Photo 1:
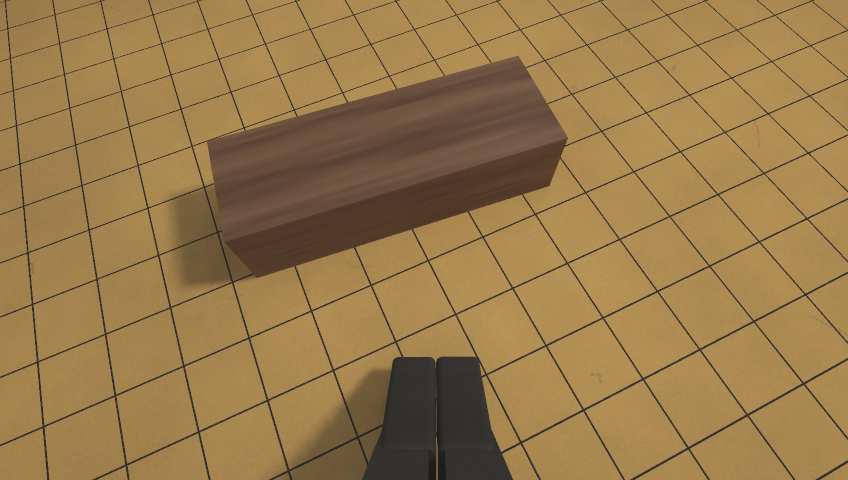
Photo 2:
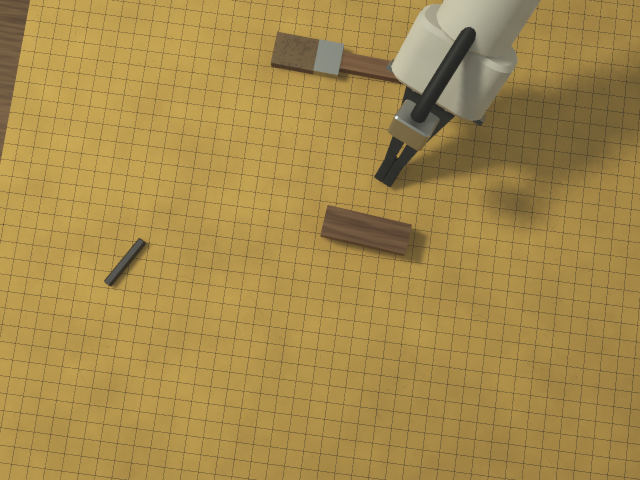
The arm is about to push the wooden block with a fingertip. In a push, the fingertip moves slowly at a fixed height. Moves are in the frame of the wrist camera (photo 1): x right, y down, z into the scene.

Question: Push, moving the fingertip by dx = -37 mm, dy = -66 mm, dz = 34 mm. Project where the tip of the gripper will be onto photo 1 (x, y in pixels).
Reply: (313, 127)

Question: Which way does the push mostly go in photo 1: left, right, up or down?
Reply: up

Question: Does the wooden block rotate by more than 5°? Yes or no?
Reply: Yes

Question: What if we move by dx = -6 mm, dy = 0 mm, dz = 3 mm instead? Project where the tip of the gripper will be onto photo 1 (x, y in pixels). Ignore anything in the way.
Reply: (412, 371)
